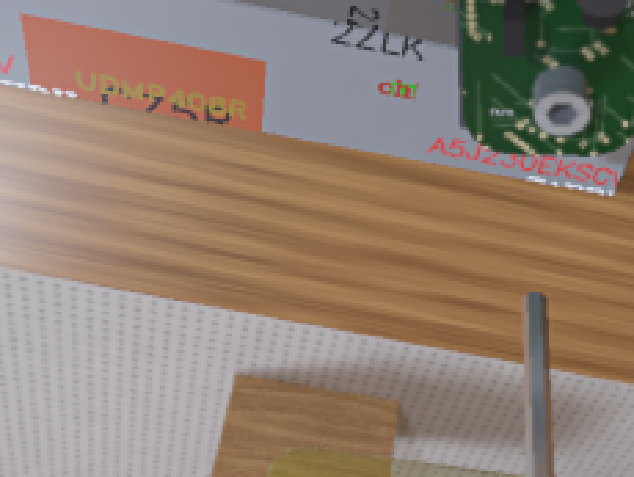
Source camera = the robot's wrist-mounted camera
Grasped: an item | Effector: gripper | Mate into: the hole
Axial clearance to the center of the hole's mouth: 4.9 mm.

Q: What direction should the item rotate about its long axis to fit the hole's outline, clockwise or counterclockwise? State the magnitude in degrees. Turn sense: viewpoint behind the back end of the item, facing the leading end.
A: Hard to tell from this view: somewhere between 24 degrees clockwise and 5 degrees counterclockwise. I'd look again from closer, or from another side.
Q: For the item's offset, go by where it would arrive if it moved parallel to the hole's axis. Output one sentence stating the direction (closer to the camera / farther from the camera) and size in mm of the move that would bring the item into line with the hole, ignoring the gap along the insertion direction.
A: Move it 36 mm closer to the camera.
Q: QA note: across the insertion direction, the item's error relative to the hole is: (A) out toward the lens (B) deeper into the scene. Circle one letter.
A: B
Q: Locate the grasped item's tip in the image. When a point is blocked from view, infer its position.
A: (534, 297)
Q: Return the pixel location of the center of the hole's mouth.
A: (562, 114)
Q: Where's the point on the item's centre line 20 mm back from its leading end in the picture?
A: (537, 396)
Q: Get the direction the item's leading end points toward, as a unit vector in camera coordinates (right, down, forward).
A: [-0.04, -0.75, 0.66]
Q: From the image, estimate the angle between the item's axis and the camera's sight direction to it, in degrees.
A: 51
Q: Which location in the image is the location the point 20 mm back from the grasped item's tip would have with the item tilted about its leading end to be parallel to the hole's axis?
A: (534, 396)
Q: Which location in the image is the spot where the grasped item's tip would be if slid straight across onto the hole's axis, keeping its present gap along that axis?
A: (562, 136)
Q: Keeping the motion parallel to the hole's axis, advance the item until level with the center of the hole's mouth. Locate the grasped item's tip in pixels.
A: (534, 276)
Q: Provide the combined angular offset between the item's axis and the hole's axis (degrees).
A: 1
